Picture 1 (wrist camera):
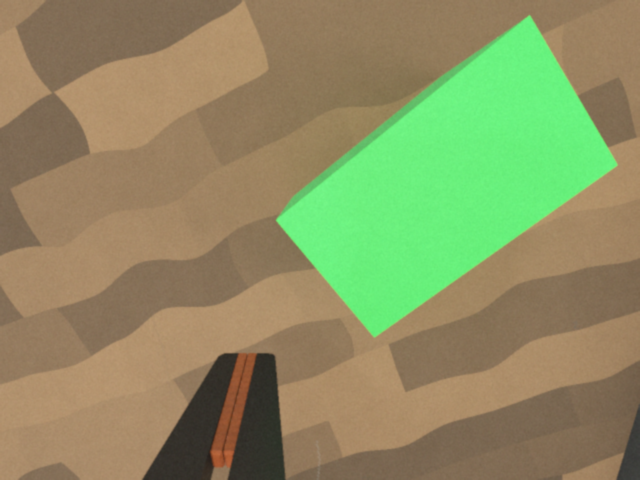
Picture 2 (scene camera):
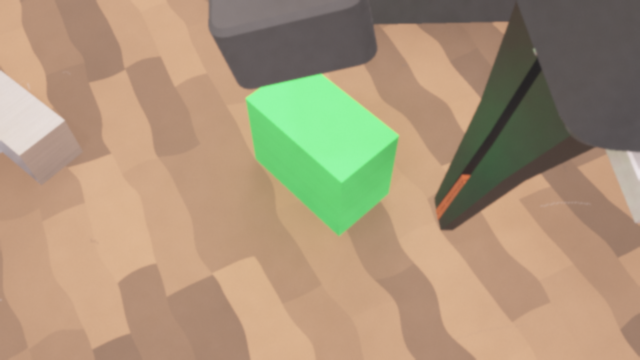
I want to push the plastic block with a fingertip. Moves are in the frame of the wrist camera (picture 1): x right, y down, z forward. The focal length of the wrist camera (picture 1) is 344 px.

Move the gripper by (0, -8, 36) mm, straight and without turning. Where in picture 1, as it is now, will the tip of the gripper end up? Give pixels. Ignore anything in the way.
(269, 301)

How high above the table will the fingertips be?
-7 mm

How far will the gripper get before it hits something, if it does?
About 31 mm

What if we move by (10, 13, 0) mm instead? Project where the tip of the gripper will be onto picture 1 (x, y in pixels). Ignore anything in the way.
(286, 407)

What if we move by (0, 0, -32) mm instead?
(207, 426)

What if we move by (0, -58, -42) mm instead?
(182, 29)

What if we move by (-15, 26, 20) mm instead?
(214, 418)
